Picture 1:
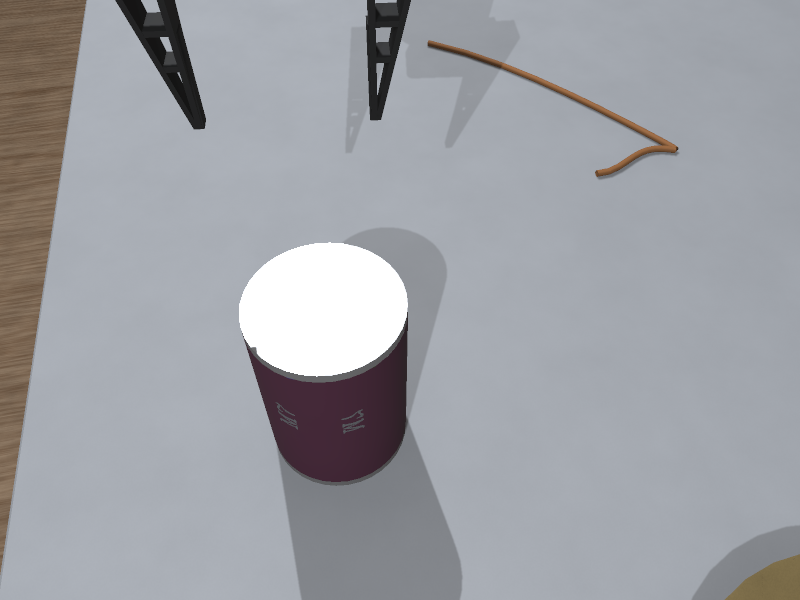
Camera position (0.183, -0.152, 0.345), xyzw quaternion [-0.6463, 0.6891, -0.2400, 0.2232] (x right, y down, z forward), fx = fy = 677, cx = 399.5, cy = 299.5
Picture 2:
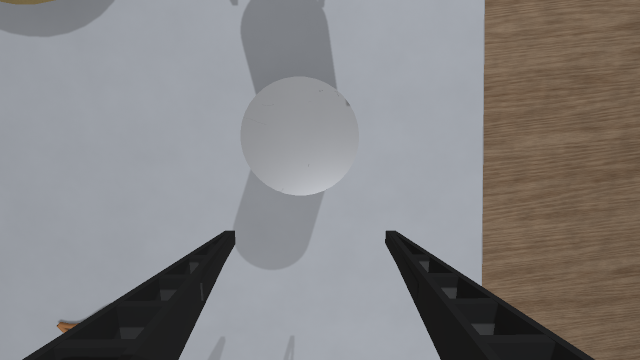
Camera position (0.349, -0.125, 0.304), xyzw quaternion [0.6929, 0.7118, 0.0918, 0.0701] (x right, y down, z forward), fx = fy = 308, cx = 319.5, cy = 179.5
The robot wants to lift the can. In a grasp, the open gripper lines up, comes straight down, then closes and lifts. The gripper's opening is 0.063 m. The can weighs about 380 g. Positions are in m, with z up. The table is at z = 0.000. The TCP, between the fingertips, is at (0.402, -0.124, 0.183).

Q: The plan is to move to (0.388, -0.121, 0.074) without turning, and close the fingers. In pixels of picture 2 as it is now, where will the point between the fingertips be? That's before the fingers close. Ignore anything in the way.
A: (314, 161)

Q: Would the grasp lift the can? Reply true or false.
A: false

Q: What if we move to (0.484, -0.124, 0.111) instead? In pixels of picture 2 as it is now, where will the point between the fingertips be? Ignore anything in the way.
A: (308, 304)

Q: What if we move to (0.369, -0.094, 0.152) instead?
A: (373, 152)

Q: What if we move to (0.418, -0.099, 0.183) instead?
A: (368, 273)

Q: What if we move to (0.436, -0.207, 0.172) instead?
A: (132, 293)
